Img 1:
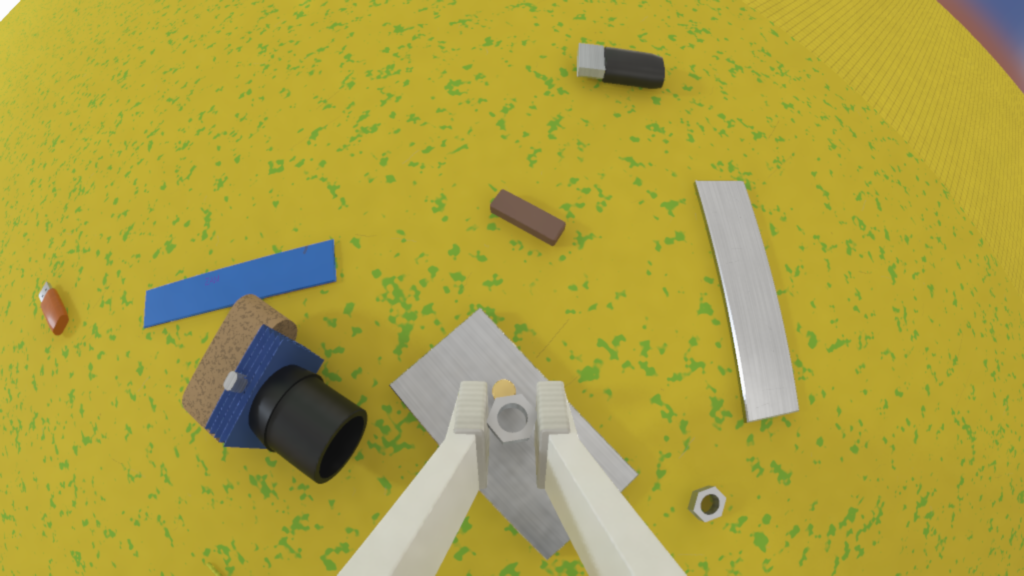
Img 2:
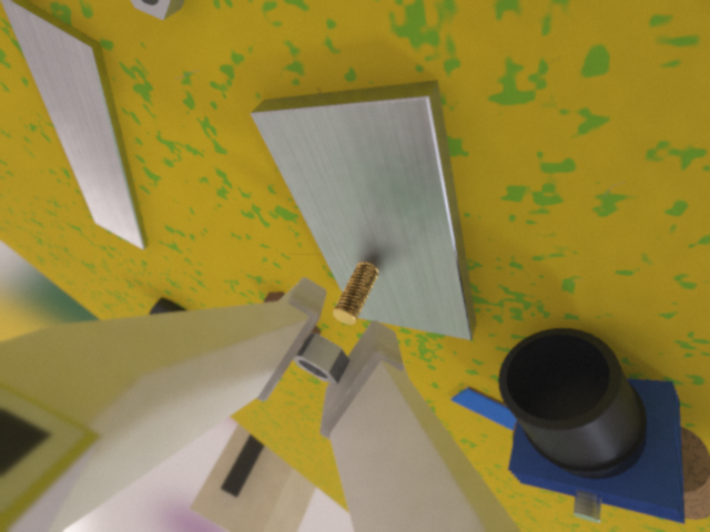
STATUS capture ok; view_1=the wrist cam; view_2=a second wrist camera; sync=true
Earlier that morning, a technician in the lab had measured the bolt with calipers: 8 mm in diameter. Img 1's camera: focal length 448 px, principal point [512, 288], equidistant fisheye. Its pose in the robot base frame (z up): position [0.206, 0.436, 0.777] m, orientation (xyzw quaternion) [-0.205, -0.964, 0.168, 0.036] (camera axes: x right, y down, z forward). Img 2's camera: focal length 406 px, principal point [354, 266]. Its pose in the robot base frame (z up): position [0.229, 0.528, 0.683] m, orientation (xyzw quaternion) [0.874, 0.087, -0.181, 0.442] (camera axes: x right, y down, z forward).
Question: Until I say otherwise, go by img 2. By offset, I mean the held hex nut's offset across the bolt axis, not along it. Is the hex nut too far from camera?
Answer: No

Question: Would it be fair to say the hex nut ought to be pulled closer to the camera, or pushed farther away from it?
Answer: pushed

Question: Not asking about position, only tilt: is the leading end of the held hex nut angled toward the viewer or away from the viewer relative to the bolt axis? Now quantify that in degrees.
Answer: 7 degrees toward

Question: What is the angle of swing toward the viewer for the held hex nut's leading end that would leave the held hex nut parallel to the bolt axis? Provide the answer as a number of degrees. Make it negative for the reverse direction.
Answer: -7
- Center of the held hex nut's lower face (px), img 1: [511, 421]
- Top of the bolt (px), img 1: [503, 390]
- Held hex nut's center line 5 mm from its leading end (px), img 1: [512, 418]
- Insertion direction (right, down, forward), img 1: [0.00, 0.34, 0.94]
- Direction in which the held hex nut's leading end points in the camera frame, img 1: [-0.04, 0.45, 0.89]
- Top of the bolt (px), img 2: [343, 317]
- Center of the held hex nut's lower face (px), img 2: [326, 346]
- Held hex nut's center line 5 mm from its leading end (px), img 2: [316, 363]
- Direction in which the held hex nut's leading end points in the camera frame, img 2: [0.47, -0.77, 0.44]
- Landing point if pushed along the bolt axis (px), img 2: [349, 300]
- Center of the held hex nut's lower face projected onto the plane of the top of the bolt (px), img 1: [511, 423]
